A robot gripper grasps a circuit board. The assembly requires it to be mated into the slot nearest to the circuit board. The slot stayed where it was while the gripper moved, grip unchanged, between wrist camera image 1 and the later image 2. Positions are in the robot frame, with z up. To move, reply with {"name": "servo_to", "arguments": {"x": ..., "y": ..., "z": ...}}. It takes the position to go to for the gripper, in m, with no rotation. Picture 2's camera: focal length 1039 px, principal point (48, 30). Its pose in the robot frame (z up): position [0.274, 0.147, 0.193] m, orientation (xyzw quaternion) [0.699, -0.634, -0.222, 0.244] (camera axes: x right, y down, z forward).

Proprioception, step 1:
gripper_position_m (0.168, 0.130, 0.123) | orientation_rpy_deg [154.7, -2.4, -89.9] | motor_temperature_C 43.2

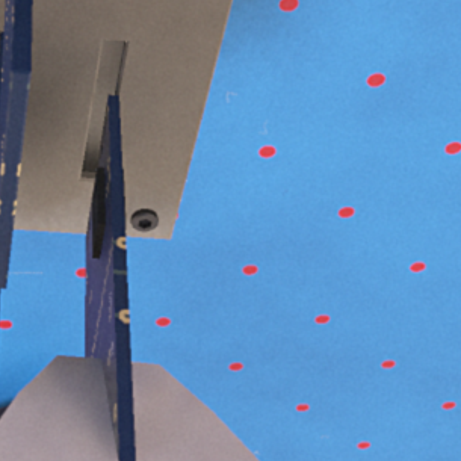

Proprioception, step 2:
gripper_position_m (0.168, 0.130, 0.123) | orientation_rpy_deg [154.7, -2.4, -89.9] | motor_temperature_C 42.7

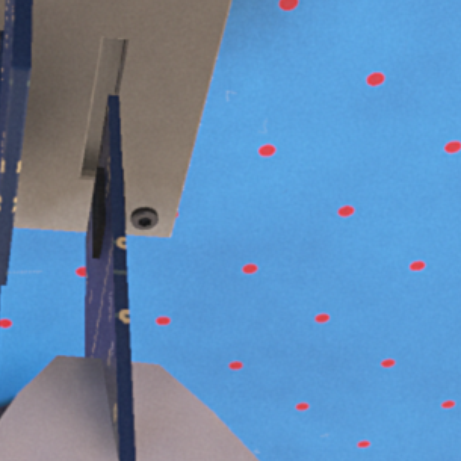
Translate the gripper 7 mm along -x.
{"name": "servo_to", "arguments": {"x": 0.161, "y": 0.130, "z": 0.123}}
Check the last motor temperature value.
42.7 C
